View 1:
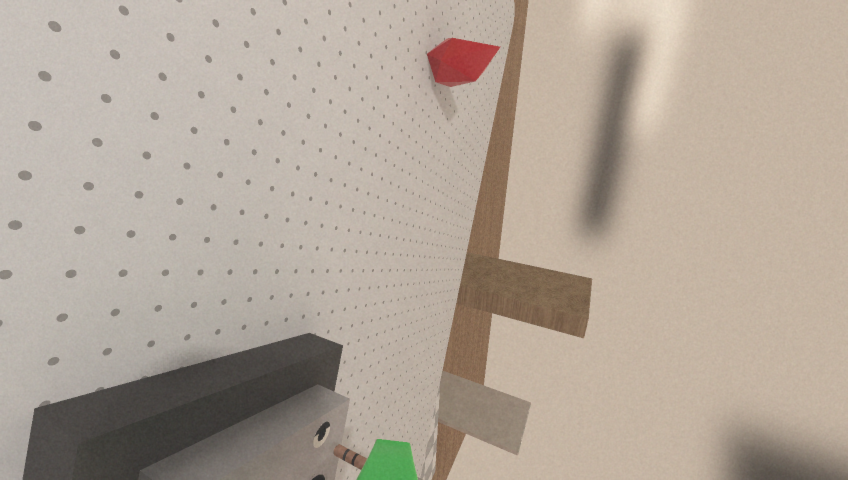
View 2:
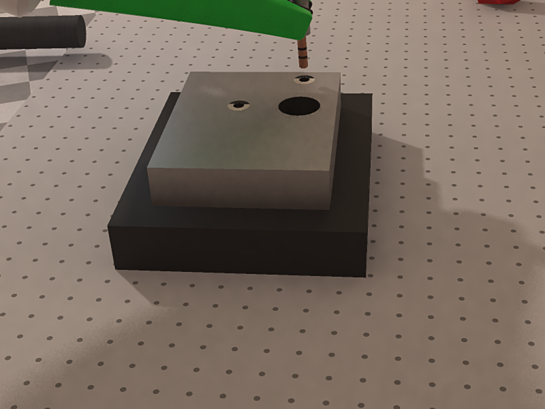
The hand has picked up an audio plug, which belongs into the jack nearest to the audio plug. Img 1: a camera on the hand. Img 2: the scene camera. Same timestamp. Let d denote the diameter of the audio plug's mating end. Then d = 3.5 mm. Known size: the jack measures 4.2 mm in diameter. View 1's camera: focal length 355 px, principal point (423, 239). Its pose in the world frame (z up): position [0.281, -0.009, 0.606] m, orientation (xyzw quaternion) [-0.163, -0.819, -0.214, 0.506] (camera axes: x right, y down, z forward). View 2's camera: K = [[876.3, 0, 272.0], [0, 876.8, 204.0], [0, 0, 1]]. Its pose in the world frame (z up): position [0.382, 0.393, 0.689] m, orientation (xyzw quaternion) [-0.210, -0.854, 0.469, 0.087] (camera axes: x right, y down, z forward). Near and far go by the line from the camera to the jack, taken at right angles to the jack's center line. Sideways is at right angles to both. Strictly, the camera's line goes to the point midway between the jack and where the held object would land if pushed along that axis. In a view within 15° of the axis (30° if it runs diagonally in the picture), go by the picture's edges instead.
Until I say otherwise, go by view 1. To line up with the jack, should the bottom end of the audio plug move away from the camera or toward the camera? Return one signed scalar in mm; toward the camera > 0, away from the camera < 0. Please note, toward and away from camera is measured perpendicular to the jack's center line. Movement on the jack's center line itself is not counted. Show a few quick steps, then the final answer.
View 1: tip at (336, 449), jack at (321, 434)
View 2: tip at (303, 67), jack at (304, 79)
Let g be the gap along the axis, d the offset away from view 1's camera, and s the offset downward in view 1
s ≈ 1.8 mm
In view 1 it looks 6.4 mm out along the axis: 0.88 g + 0.47 d = 6.4
In view 2 it looks 4.8 mm out along the axis: 0.91 g - 0.29 d - 0.31 s = 4.8
Solving: g = 6.4 mm, d = 1.6 mm
So: 1.6

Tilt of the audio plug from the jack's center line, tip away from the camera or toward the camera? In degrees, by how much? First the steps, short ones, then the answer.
Tip at (336, 449)
10 mm back along its center line: (360, 462)
If it were straight, that would be at (361, 462)
The difference has a component of 0.5 px toward the camera
At about 1.15 px/mm, that's 0.5 / 1.15 = 0.4 mm
Its back end leans asin(0.4 / 10) = 2° that way, so its tip points away from the camera
So: 2 deg away
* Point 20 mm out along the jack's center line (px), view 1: (371, 460)
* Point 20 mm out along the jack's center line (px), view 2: (302, 32)
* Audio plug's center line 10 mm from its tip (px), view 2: (301, 43)
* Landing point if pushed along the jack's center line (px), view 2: (304, 82)
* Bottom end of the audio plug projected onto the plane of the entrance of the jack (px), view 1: (320, 441)
